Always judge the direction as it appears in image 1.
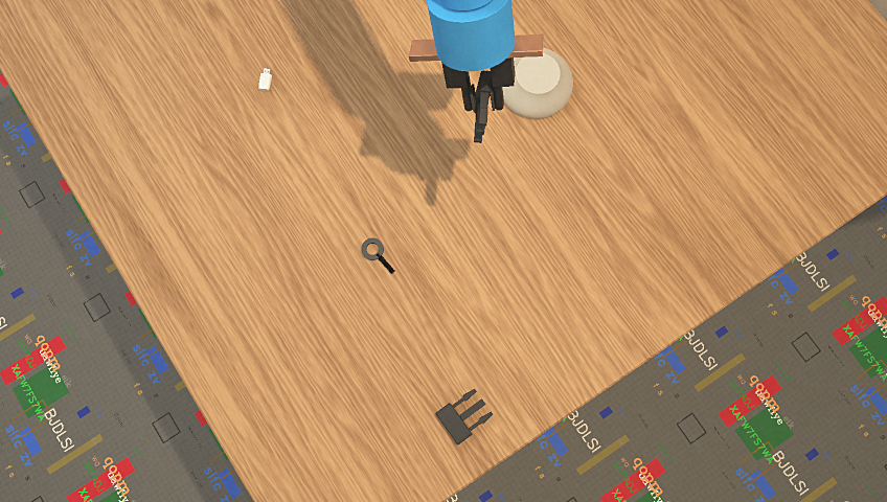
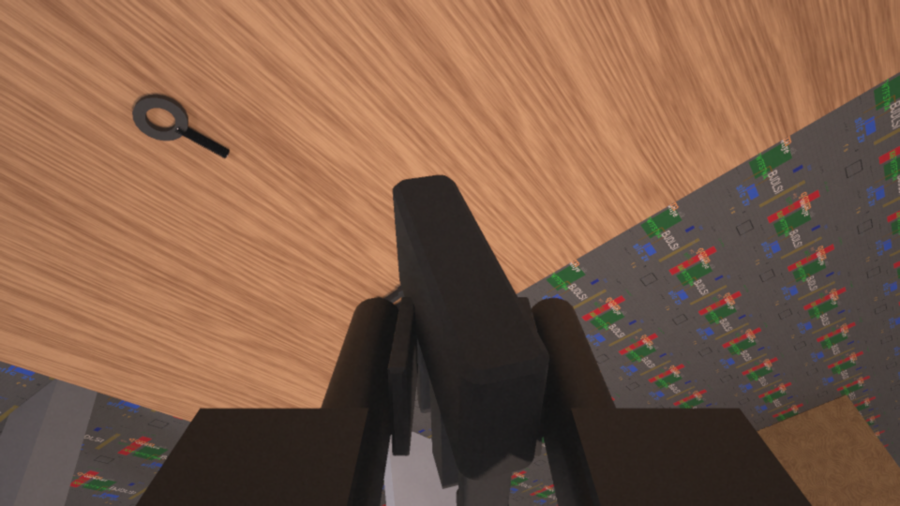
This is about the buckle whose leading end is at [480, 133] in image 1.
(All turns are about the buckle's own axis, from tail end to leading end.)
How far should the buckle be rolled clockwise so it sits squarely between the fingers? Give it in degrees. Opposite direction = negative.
-15

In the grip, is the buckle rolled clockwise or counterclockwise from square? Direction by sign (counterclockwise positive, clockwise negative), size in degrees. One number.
-15
